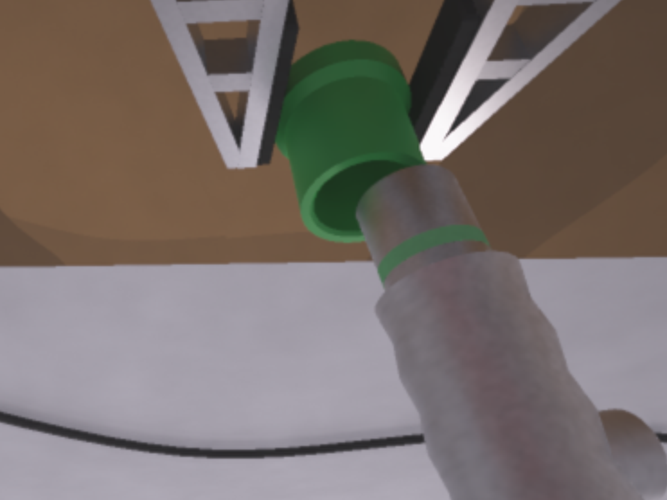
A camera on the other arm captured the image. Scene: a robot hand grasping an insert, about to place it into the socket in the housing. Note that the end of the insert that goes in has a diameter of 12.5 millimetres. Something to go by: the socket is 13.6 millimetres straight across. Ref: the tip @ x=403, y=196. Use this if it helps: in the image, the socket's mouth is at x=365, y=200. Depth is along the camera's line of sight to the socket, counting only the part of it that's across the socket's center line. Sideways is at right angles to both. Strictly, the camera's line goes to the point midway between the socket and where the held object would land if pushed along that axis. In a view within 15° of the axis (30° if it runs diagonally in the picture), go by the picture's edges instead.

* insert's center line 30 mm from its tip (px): x=498, y=411
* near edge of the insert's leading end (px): x=397, y=171
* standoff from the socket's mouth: 3 mm
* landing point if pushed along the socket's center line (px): x=398, y=181
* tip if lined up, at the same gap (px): x=369, y=214
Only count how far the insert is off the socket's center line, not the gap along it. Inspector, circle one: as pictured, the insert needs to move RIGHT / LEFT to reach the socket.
Left
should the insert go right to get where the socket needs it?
no
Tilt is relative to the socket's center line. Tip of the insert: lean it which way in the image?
Right
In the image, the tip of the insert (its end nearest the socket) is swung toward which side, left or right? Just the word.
left
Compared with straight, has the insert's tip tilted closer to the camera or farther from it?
Closer to the camera.
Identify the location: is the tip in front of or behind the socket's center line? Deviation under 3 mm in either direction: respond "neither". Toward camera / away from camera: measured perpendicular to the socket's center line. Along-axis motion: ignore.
neither
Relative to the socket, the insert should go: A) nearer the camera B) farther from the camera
B
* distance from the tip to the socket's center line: 5 mm
